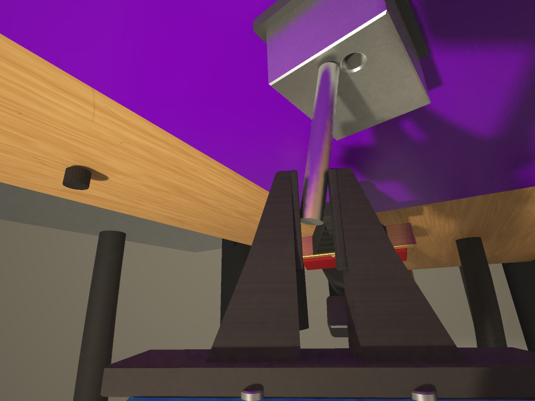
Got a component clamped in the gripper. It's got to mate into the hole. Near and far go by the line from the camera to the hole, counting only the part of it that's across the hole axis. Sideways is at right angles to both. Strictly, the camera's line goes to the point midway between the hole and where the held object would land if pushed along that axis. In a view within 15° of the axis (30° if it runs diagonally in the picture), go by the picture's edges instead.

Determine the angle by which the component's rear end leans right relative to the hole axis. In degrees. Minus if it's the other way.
-11

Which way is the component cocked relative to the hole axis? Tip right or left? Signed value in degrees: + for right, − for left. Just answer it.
+11
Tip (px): (329, 70)
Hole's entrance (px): (353, 63)
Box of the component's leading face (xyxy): [318, 62, 339, 77]
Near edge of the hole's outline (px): (352, 54)
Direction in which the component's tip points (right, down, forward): [0.17, -0.93, 0.32]
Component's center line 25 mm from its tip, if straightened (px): (337, 132)
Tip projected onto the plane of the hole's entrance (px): (328, 66)
